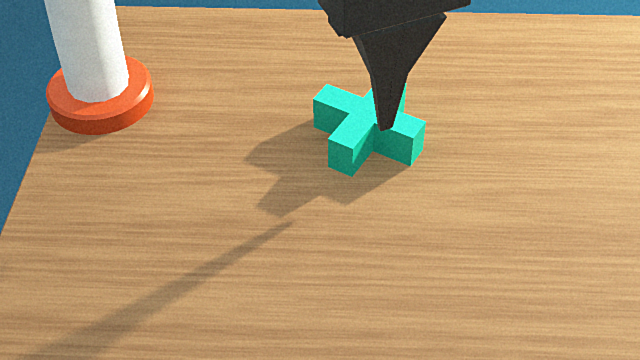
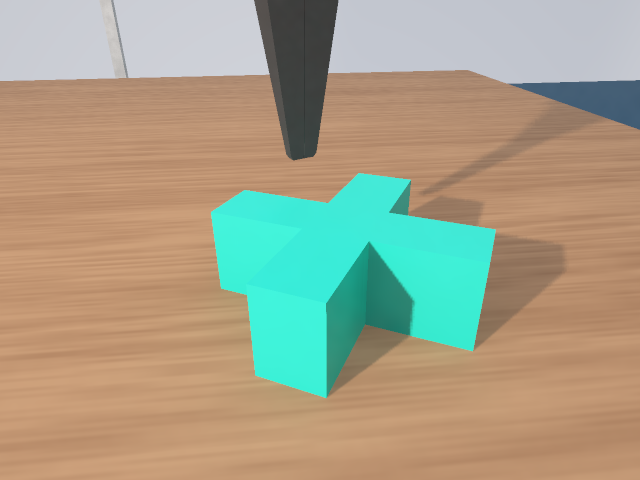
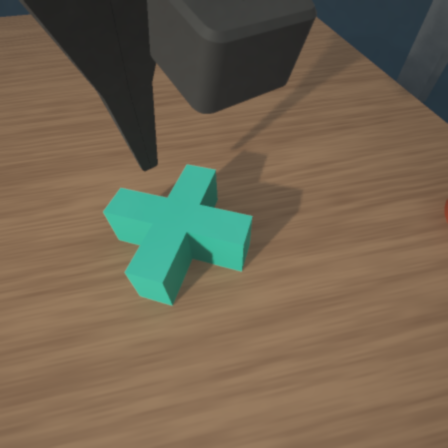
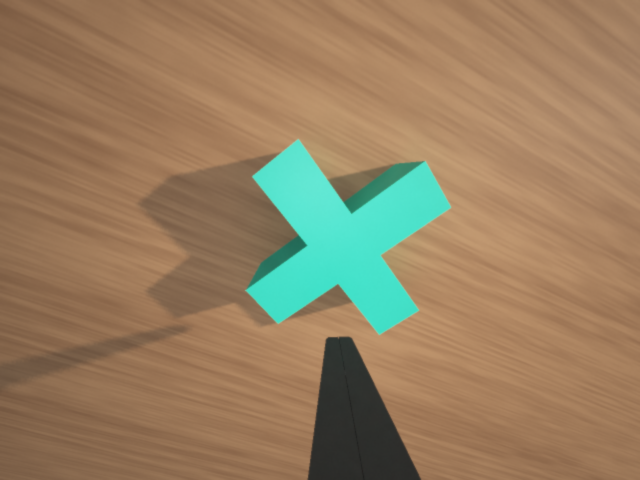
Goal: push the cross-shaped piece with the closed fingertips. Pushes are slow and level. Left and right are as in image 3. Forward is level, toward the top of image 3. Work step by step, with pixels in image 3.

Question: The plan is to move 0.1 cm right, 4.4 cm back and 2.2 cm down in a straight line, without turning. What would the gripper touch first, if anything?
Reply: Path of the gripper's tip: [149, 167] to [148, 241]
Height above the table: 4.3 cm to 2.1 cm
After 2.6 cm, a finger hits the cross-shaped piece at [150, 207].
Answer: The cross-shaped piece
